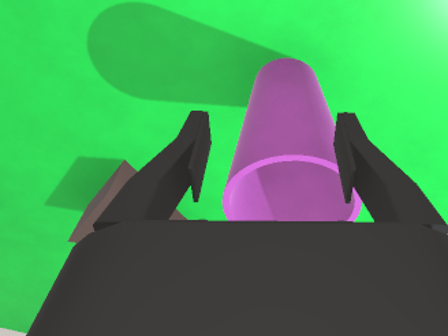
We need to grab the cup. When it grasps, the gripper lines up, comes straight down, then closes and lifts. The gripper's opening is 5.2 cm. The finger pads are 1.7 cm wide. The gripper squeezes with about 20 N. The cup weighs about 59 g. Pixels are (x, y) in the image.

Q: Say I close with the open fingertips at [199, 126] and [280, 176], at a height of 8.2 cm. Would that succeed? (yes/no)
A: yes
